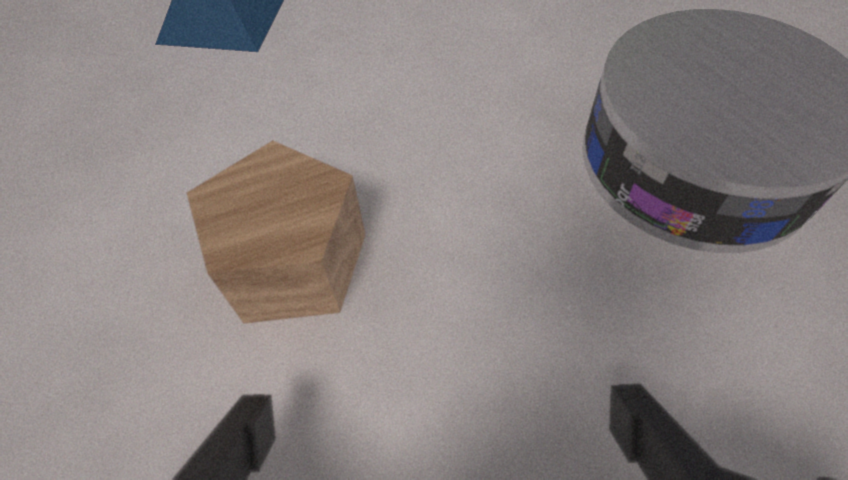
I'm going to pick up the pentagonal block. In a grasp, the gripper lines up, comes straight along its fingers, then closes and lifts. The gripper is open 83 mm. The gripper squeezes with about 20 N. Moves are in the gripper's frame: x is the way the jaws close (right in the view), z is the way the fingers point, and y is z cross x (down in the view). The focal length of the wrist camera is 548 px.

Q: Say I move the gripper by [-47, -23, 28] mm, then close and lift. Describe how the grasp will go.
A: It slips out as the fingers close.

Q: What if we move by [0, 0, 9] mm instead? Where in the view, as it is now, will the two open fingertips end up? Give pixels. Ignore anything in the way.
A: [284, 398] and [597, 389]
